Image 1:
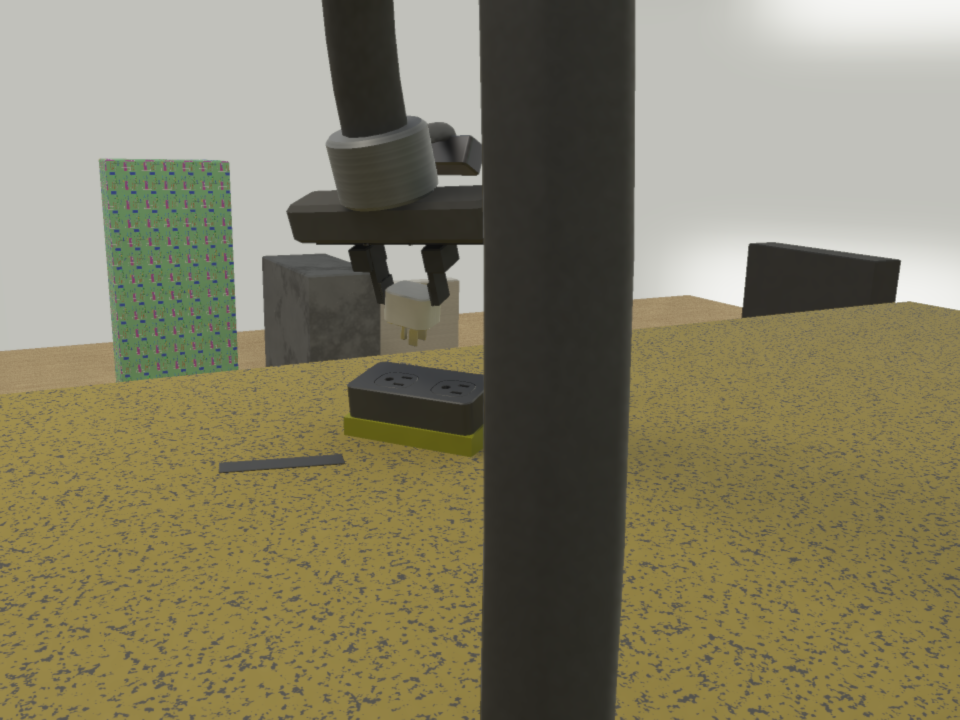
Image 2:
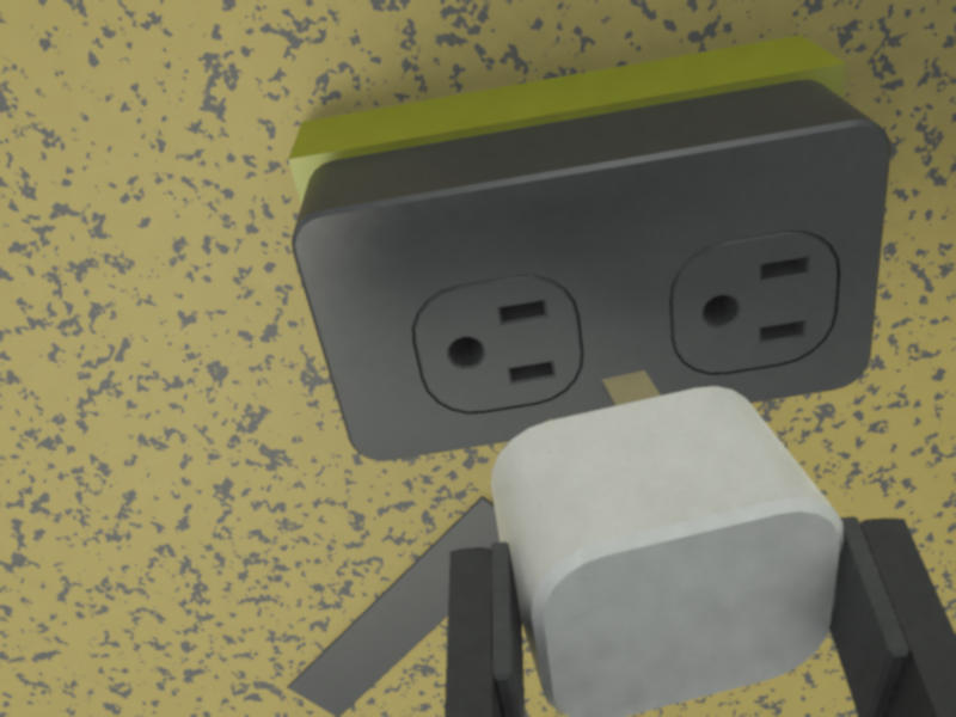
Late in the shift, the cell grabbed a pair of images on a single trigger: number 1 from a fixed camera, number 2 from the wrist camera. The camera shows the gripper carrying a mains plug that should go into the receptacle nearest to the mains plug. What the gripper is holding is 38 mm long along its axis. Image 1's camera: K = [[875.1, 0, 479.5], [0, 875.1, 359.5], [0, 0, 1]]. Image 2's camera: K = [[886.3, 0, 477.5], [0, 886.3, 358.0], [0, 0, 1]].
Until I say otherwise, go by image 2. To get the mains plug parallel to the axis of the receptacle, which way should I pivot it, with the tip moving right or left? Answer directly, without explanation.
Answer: Right
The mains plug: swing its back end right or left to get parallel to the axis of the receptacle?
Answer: Left
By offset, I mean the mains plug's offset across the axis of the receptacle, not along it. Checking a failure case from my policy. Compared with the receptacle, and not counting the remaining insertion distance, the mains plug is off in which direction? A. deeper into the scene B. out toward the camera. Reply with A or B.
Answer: B
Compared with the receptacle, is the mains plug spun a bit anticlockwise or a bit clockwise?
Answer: clockwise
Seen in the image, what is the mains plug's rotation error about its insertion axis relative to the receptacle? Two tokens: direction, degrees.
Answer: clockwise 2
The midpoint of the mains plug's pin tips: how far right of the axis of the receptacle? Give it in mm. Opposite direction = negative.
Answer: 12.0
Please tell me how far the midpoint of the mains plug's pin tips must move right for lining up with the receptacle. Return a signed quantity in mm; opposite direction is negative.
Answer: -12.0
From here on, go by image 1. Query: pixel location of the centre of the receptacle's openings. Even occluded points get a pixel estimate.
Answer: (396, 380)
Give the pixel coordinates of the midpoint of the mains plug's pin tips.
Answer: (410, 340)
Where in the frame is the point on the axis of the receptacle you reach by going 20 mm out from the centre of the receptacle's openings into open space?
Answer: (394, 354)
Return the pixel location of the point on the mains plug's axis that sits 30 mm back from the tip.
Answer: (413, 301)
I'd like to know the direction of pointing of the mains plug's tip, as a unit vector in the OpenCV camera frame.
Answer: [-0.09, 0.90, 0.42]
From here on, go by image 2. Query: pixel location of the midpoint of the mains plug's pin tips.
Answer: (590, 420)
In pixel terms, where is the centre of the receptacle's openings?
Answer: (499, 347)
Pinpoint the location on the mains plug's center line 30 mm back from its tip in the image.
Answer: (665, 568)
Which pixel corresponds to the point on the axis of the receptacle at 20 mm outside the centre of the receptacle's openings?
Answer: (508, 414)
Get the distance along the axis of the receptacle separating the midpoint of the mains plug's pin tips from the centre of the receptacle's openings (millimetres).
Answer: 30.1 mm
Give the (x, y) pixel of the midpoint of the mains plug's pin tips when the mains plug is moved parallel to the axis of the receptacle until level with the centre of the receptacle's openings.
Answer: (562, 318)
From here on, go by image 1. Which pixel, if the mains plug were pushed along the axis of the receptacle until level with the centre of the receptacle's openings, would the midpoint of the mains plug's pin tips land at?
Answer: (413, 380)
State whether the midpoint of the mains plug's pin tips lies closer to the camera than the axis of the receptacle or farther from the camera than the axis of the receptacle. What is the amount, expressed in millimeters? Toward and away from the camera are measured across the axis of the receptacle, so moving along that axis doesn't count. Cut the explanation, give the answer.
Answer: Closer, 2.5 mm
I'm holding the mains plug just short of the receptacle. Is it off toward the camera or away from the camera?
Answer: It's off toward the camera.
